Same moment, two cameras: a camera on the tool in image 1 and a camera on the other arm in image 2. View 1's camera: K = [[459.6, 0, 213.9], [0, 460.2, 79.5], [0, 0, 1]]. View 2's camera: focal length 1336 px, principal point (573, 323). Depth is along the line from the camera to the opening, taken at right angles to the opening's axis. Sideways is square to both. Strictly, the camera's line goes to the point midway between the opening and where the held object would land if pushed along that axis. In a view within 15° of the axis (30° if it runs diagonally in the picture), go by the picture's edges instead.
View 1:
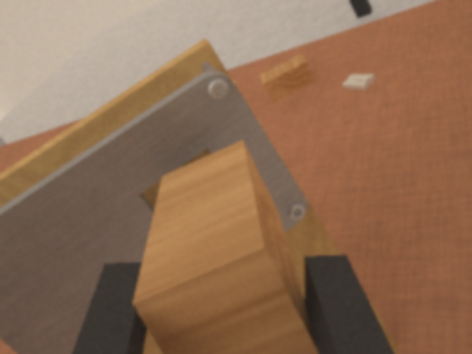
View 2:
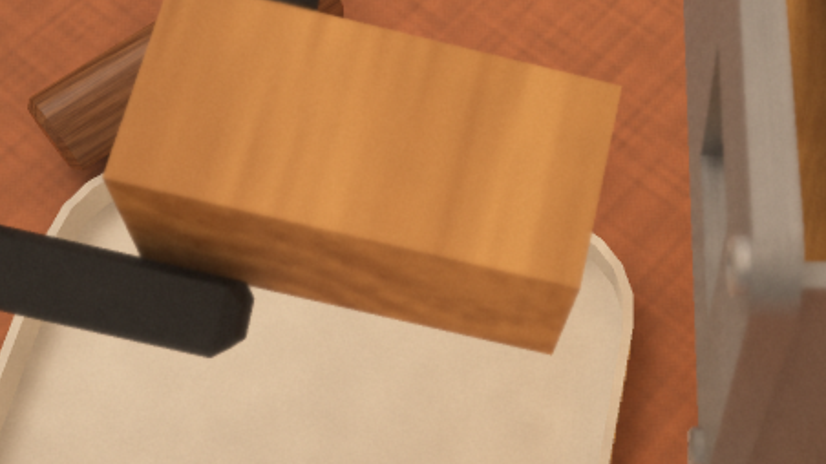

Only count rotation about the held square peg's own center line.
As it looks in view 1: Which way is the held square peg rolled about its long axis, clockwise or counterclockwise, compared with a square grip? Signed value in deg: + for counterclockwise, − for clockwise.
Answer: +24

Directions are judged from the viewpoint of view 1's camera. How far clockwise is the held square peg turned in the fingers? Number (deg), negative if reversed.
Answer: -24

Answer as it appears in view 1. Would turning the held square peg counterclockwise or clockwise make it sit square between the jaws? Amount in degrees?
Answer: 24° clockwise

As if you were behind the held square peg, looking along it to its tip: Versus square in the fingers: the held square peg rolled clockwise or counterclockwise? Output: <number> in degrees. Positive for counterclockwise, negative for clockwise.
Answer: +24
